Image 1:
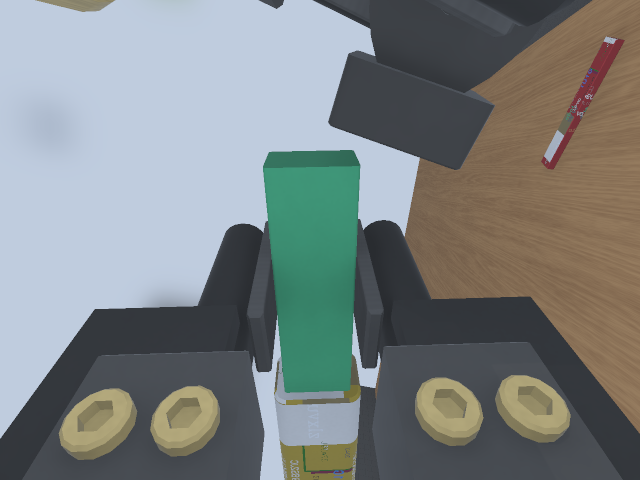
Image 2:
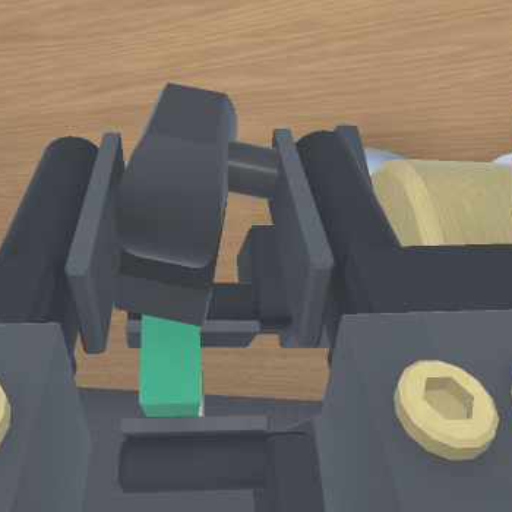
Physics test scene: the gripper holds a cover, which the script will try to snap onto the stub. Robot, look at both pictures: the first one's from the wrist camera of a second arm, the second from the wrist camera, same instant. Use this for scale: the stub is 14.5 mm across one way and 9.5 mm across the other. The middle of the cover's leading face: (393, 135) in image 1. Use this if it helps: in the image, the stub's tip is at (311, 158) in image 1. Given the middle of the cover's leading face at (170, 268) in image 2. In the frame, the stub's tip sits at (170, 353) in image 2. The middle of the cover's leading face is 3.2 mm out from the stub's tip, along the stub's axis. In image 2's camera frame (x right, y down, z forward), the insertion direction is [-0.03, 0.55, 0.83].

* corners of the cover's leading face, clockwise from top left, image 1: (340, 106), (446, 144), (460, 172), (326, 125)
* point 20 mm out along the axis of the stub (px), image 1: (307, 6)
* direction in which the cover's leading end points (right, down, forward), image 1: [-0.28, 0.79, 0.54]
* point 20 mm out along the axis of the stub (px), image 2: (166, 316)
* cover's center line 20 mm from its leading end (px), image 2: (180, 179)
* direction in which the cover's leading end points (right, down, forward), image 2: [-0.12, 0.77, 0.63]
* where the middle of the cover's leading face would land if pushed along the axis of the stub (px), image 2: (170, 275)
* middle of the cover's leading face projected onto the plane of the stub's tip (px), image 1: (391, 156)
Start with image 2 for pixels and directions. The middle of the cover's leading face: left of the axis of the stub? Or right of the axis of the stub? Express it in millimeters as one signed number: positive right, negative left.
1
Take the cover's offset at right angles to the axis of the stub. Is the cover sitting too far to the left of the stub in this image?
No
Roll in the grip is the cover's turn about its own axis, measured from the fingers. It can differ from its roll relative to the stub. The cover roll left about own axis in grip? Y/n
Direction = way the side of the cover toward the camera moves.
yes
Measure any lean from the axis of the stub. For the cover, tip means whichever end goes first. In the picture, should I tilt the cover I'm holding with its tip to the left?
No
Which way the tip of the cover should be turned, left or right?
It should be turned to the right.
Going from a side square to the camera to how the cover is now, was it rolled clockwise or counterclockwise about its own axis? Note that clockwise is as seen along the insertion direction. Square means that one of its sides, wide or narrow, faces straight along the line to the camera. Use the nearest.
clockwise
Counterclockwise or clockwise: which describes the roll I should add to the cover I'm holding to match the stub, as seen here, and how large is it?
Counterclockwise, 12°.
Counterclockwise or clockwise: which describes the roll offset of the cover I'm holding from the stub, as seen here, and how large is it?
Clockwise, 12°.
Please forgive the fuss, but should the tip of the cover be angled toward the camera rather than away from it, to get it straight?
No
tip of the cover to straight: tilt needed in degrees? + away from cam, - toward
+16°
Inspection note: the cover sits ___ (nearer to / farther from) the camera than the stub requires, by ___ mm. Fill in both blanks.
Farther from, 13 mm
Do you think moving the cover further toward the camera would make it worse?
No
